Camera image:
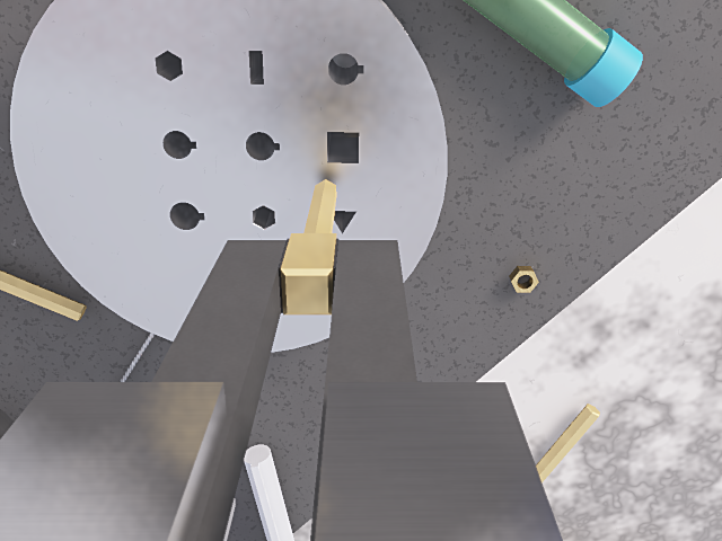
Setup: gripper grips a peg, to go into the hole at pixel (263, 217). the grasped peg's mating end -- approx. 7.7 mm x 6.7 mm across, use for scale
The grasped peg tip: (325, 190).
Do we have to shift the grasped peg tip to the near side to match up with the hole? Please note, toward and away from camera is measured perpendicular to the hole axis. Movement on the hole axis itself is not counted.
no

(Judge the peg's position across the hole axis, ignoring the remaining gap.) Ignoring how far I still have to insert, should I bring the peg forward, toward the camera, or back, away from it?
I should bring it back.

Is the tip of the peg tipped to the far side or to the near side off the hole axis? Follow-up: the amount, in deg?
2° to the far side

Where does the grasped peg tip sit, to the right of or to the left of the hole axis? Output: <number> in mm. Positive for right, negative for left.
17

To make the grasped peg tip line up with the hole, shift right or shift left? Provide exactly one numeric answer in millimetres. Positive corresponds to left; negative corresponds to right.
17
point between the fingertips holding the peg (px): (313, 259)
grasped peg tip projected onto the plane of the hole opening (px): (326, 184)
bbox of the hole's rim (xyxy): [252, 206, 275, 228]
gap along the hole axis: 6 mm
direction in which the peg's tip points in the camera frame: [0.00, -0.39, 0.92]

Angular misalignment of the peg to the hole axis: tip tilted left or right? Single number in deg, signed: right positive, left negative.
1
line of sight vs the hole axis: 23°
